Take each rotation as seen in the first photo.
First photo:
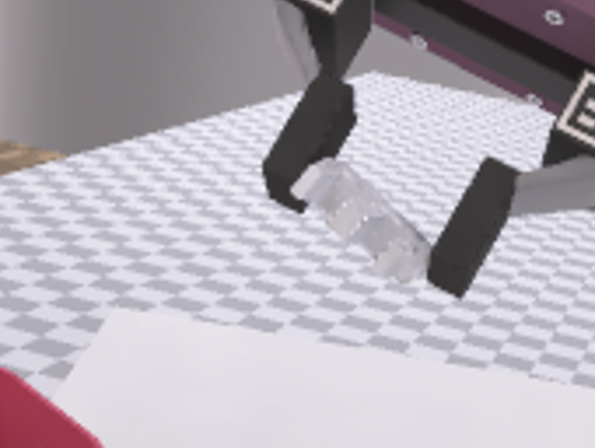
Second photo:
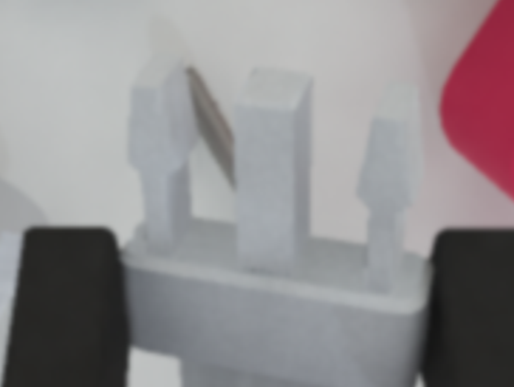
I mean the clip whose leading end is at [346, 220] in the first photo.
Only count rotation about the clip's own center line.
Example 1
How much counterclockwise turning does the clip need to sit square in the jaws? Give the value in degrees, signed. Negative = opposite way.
15
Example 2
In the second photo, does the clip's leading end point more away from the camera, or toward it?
toward
